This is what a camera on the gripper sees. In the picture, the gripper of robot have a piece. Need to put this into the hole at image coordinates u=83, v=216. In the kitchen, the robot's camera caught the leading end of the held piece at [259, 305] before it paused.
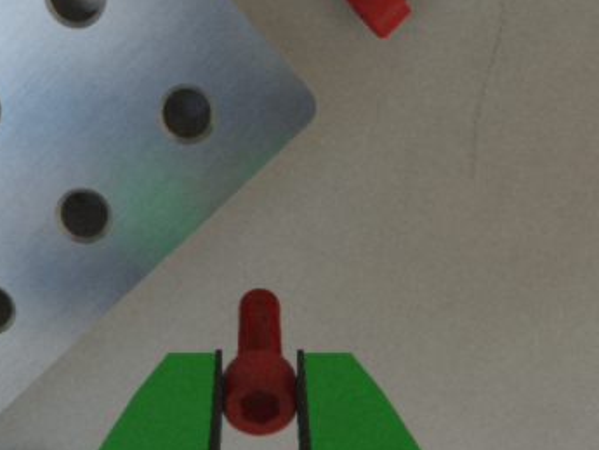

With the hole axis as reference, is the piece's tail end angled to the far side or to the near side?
Far side

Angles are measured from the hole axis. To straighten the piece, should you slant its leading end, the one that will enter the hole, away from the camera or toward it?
away

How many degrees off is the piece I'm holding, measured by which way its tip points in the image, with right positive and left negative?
3°

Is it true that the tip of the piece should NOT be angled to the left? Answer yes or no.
no

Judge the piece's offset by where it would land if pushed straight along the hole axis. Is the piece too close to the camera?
No.

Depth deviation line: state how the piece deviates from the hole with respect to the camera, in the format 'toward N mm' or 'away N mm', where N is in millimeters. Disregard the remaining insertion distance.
away 10.4 mm
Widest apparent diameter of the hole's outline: 48 px
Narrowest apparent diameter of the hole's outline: 45 px
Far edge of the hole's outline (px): [83, 238]
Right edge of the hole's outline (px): [107, 217]
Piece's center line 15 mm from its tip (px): [259, 359]
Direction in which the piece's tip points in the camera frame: [0.00, -0.55, 0.83]
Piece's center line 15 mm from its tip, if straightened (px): [266, 347]
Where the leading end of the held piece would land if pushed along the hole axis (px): [258, 298]
